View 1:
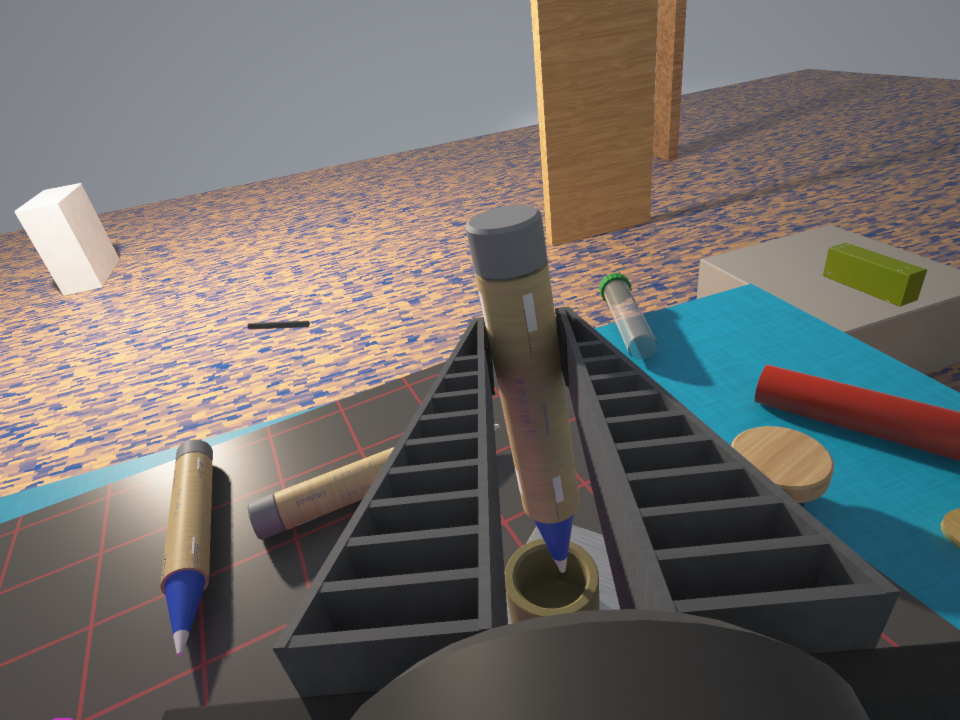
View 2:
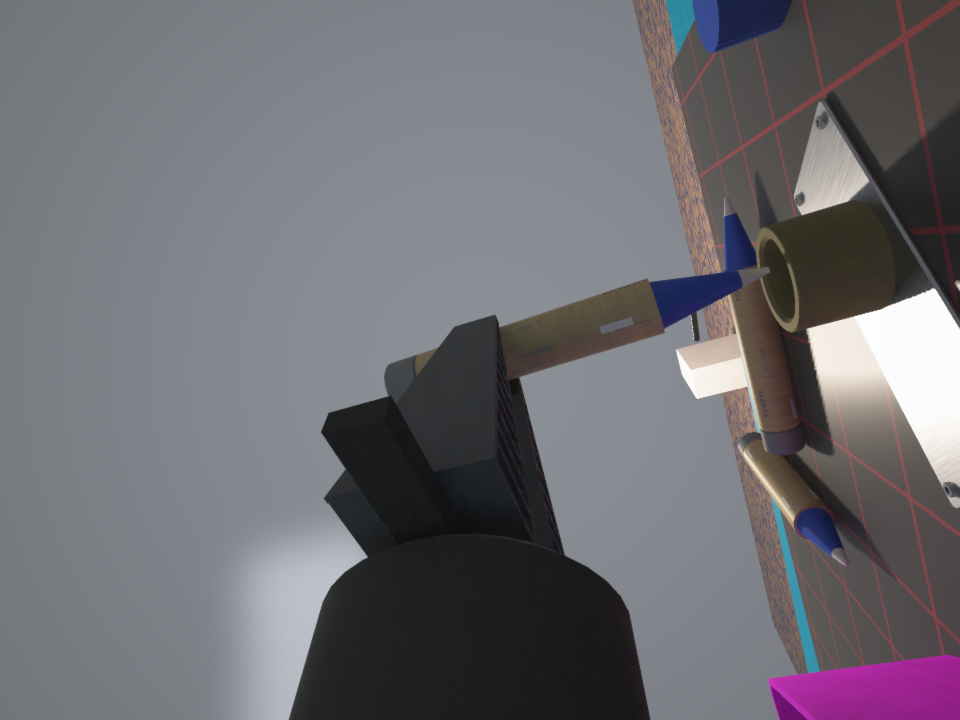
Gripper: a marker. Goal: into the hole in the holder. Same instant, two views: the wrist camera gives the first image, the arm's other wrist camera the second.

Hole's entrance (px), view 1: [550, 574]
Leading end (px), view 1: [562, 570]
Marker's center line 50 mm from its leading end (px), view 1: [545, 467]
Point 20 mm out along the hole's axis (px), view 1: [547, 538]
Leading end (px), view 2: [768, 269]
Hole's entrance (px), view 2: [776, 280]
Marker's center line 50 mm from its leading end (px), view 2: [610, 320]
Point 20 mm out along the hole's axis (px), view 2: [710, 298]
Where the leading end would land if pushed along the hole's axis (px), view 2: [775, 268]
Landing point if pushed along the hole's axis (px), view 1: [562, 573]
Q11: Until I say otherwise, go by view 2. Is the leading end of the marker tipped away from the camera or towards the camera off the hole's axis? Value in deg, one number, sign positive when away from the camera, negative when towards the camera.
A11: -3
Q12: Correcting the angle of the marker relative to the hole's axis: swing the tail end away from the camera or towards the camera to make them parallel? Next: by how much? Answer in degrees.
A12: Towards, 3°
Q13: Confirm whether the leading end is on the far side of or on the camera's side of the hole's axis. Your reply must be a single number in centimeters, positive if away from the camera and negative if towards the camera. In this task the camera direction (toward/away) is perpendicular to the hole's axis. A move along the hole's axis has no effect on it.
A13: -0.2
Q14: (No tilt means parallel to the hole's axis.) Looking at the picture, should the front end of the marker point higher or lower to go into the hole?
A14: lower
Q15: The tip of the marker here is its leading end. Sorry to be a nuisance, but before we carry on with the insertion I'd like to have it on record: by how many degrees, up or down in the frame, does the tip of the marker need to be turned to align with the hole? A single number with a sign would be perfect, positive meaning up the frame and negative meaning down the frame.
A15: -2°
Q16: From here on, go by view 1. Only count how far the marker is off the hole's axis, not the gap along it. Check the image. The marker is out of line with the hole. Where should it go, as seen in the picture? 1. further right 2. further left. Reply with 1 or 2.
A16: 2
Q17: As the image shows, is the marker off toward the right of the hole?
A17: Yes
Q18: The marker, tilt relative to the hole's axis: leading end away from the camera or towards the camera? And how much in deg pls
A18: Towards, 1°
